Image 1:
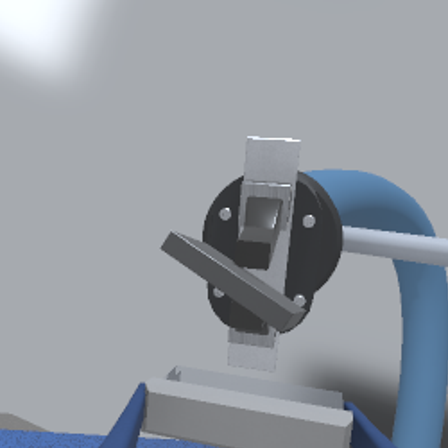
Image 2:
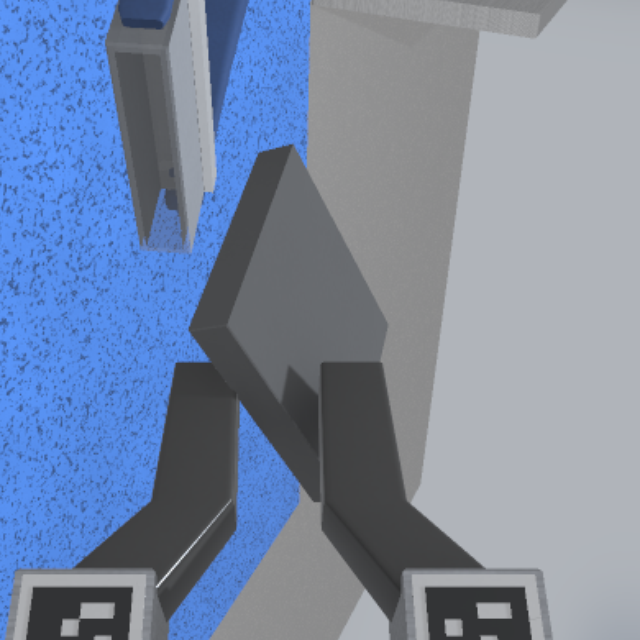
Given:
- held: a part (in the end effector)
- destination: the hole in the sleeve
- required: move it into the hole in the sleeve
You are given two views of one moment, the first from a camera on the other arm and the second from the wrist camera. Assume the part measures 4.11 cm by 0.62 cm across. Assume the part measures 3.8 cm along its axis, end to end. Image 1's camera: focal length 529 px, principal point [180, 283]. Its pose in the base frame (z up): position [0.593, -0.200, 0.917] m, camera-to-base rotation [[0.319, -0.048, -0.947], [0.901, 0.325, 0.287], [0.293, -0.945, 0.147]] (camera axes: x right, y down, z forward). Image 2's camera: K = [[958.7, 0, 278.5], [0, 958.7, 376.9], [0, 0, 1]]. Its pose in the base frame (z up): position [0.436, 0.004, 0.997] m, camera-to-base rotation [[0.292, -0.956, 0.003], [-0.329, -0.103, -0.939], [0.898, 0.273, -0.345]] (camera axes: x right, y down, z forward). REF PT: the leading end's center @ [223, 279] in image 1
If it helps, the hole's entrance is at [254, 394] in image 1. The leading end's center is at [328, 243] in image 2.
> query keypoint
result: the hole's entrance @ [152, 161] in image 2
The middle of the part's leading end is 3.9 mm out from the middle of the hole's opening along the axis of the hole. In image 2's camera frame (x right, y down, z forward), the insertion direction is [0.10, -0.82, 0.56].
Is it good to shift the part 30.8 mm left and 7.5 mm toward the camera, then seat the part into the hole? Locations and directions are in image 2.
No. Tilt the part's back end 8° right and 3° away from the camera, pivoting on its leading end. Turn it 27° clockwise, as seen from its back end. Then make that move, and guide it straight in.
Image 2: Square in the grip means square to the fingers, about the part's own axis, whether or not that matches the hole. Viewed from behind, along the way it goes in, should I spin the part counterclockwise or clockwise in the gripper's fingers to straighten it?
clockwise
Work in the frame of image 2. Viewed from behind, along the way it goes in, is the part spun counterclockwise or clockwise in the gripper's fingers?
counterclockwise
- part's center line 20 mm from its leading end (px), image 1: [239, 281]
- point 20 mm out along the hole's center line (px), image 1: [262, 373]
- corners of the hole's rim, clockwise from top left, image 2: [114, 51], [160, 54], [183, 250], [146, 247]
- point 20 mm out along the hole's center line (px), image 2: [129, 254]
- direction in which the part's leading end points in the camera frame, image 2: [0.23, -0.76, 0.60]
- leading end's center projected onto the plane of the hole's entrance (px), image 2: [330, 226]
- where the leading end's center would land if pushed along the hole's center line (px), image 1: [221, 281]
